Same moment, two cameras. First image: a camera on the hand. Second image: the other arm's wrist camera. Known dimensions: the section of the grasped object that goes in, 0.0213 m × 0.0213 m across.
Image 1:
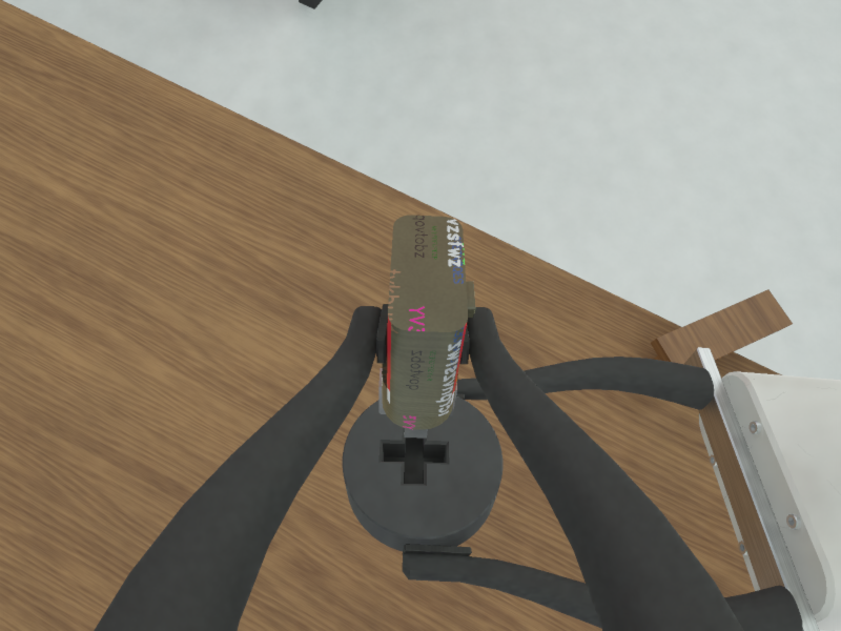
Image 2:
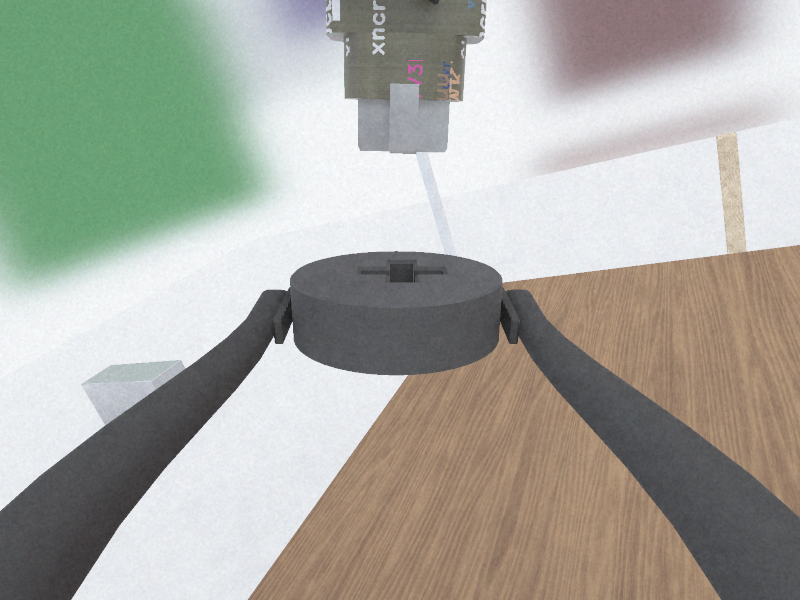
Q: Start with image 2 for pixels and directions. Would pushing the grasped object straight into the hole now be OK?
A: Yes. It's lined up and straight, so guide it straight in.
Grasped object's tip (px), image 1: (415, 406)
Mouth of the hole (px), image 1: (414, 451)
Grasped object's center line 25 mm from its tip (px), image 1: (420, 356)
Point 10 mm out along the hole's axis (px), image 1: (414, 438)
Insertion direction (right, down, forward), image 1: [-0.02, 0.63, 0.78]
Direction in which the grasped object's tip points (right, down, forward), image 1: [-0.05, 0.64, 0.76]
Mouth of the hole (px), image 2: (402, 270)
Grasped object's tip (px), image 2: (402, 150)
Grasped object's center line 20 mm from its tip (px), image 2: (404, 61)
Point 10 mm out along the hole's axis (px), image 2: (402, 232)
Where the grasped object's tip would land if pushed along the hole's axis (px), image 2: (402, 270)
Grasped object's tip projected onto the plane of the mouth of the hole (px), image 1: (414, 451)
